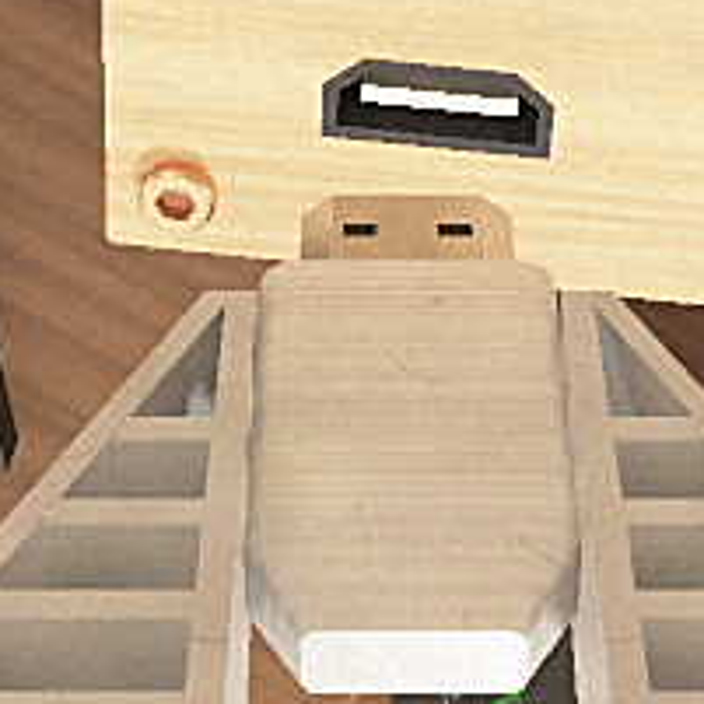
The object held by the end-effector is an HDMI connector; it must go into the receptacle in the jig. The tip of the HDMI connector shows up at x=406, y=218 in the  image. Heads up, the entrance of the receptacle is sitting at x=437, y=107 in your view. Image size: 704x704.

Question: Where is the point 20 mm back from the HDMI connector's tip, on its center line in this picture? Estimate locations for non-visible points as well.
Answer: x=409, y=417
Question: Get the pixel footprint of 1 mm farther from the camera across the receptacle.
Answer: 11.5
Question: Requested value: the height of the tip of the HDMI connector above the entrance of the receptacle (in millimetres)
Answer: 13.8
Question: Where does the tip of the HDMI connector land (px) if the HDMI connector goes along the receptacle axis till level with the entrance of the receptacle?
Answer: x=425, y=103
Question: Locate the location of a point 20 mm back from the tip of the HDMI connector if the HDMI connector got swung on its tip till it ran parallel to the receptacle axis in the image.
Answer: x=373, y=417
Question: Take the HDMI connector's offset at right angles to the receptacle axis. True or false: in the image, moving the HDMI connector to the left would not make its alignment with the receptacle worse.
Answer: False
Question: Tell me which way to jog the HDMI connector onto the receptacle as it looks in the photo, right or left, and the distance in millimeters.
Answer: Right, 0.9 millimeters
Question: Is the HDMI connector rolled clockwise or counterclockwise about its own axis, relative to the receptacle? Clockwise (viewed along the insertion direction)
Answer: counterclockwise
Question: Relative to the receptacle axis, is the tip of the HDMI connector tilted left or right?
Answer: left
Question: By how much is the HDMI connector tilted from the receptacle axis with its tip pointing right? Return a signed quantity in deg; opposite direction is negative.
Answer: -6
